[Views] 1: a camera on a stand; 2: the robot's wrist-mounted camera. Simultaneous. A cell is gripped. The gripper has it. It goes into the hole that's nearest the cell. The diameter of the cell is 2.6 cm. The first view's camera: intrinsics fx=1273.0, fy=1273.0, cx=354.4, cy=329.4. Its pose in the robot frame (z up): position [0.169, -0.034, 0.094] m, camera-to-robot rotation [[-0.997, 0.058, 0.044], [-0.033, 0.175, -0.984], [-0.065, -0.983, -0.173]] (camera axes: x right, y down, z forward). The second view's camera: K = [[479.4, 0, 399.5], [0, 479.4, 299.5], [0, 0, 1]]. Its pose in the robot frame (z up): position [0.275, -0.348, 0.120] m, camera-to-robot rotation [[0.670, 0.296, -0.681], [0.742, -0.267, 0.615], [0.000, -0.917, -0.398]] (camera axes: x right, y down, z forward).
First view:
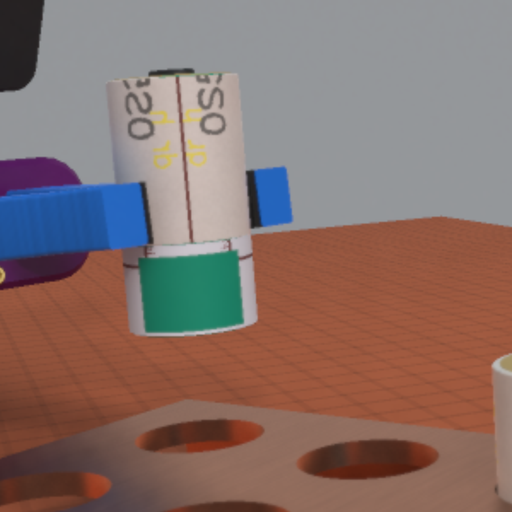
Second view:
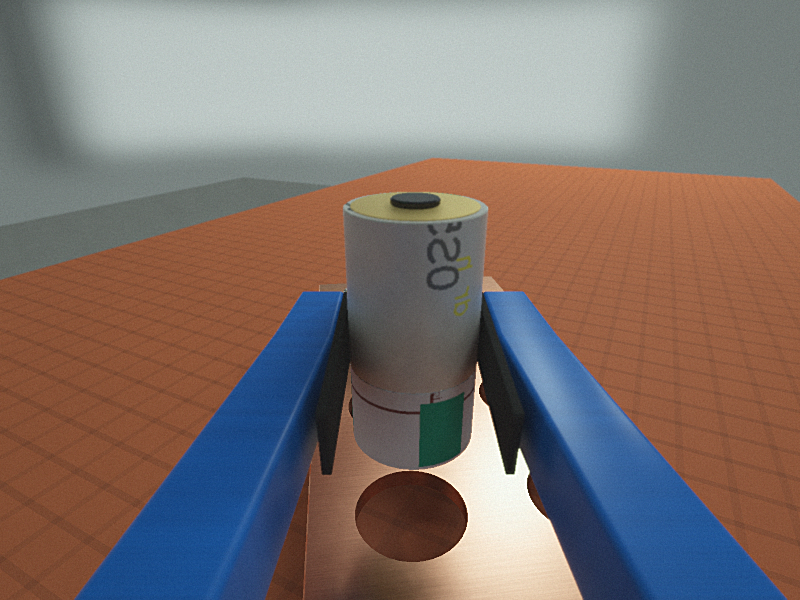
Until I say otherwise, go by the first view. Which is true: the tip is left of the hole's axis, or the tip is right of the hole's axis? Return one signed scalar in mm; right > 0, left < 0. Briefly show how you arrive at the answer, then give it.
Tip at [194, 326], hole at [199, 435]
Gap along the axis ≈ 23.2 mm
Pushed straight in, it lands at [203, 436]
Its miss has a component of 3.9 px right
Scale that way ≈ 4.86 px/mm
Offset = 3.9 / 4.86 = 0.8 mm
Answer: 0.8
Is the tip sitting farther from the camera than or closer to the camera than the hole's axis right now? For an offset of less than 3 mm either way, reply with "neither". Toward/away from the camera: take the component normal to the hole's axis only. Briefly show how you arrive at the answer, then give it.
The first view: tip at [194, 326], hole at [199, 435]
The second view: tip at [412, 428], hole at [411, 511]
Let g be the gap along the axis, d the offset away from the first view's camera, and s the offset to the right in the first view
s ≈ 0.8 mm
In the first view it looks 22.2 mm out along the axis: 0.97 g + 0.24 d = 22.2
In the second view it looks 16.7 mm out along the axis: 0.68 g - 0.59 d + 0.43 s = 16.7
Solving: g = 23.1 mm, d = -1.0 mm
Answer: neither
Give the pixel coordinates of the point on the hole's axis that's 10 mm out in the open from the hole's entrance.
[195, 388]
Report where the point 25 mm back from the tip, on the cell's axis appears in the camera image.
[183, 203]
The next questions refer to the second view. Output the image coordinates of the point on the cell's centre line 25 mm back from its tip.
[413, 328]
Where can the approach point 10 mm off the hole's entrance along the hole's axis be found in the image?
[411, 479]
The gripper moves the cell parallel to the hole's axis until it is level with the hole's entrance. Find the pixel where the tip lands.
[411, 506]
